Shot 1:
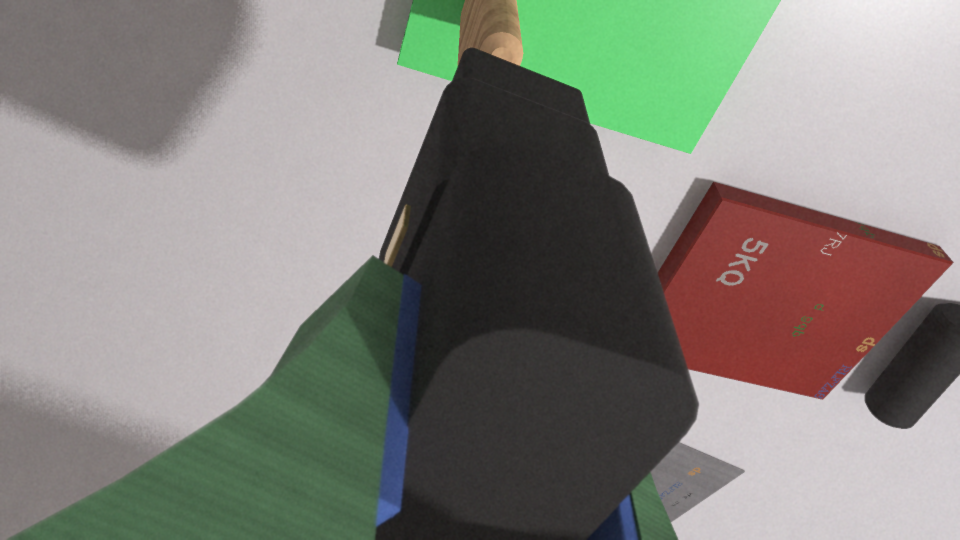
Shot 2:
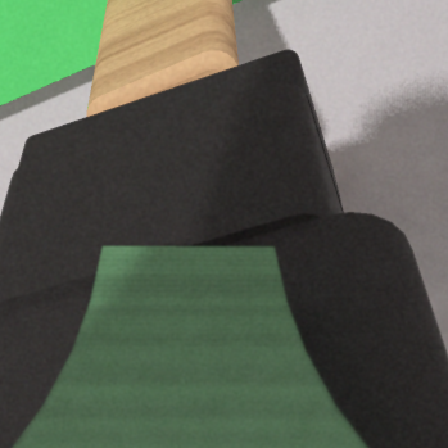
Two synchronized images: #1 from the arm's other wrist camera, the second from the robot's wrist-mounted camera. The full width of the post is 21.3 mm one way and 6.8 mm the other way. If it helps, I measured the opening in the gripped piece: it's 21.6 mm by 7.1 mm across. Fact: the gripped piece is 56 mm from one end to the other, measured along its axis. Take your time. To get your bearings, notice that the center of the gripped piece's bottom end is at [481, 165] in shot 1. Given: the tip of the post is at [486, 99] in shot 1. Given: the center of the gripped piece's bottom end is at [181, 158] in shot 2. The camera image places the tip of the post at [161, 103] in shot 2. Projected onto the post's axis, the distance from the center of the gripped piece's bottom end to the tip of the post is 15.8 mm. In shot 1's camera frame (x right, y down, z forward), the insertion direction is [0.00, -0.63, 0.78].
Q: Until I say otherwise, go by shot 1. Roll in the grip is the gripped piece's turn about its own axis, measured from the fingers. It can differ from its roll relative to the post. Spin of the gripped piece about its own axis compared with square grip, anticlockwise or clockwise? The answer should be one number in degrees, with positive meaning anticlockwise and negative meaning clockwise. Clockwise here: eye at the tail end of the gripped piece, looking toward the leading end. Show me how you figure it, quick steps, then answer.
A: Across its leading end, its midline runs from [425, 145] to [535, 184]
Square in the fingers, that would run from [436, 129] to [524, 199]
So it's rolled about 20° anticlockwise
Answer: +20
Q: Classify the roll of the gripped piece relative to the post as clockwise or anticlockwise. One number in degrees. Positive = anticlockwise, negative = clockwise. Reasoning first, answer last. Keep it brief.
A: Across its leading end, its midline runs from [425, 145] to [535, 184]
Matched to the post, that would run from [424, 149] to [537, 181]
So it's rolled about 4° clockwise
Answer: -4
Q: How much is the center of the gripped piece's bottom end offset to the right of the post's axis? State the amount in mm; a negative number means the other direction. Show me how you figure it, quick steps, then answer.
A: Leading end at [481, 165], post at [486, 99]
Gap along the axis ≈ 15.8 mm
Pushed straight on, it lands at [481, 115]
Its miss has a component of 5.4 px to the left
Scale that way ≈ 6.2 px/mm
Offset = 5.4 / 6.2 = 0.9 mm
Answer: -0.9
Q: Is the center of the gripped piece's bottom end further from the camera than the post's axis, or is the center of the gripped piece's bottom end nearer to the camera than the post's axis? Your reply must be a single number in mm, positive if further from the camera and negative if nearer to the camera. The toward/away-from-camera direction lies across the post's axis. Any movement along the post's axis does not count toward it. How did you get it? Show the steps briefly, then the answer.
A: Shot 1: leading end at [481, 165], post at [486, 99]
Shot 2: leading end at [181, 158], post at [161, 103]
Let g be the gap along the axis, d the offset away from shot 1's camera, and s the offset to the right in shot 1
s ≈ -0.9 mm
In shot 1 it looks 9.2 mm out along the axis: 0.42 g + 0.91 d + 0.01 s = 9.2
In shot 2 it looks 6.0 mm out along the axis: 0.46 g - 0.65 d - 0.61 s = 6.0
Solving: g = 15.8 mm, d = 2.8 mm
Answer: +2.8
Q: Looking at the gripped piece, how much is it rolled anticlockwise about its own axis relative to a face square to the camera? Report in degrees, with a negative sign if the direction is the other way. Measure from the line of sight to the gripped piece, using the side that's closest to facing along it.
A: -22
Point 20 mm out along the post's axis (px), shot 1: [488, 163]
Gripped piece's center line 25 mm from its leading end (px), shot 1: [482, 275]
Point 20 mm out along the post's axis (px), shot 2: [157, 187]
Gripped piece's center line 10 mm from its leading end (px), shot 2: [180, 207]
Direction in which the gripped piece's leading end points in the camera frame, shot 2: [0.00, -0.63, 0.78]
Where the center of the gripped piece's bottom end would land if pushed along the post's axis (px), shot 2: [182, 94]
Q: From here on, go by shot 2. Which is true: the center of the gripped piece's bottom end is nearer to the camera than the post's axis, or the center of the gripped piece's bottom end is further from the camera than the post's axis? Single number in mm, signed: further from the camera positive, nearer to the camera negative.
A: -1.4
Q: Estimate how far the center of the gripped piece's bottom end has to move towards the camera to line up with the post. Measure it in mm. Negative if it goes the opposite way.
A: -1.4
